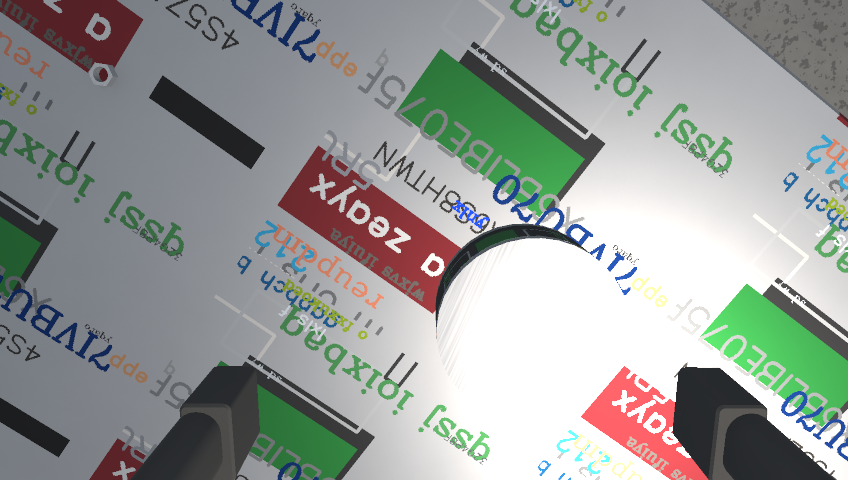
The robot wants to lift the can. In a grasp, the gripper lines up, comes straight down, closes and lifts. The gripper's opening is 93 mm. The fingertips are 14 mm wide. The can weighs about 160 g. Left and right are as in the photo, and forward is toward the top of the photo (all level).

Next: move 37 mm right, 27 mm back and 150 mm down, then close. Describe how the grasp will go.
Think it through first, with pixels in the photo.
Open fingertips: [425, 305] and [617, 306]
Their height above the table: 9 mm
Way in: clear.
The fingers overlap it by 26 mm from their tips.
Width at the pads: 84 mm
Once gripped, the pads press on it head-on.
Weight: about 160 g
Center of mass: [526, 318], 3 mm horizontally from the middle of where it's gripped
The pads can hold that.
Answer: It's held firmly, and lifts cleanly.

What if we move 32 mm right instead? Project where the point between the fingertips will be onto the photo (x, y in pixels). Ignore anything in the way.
[609, 401]
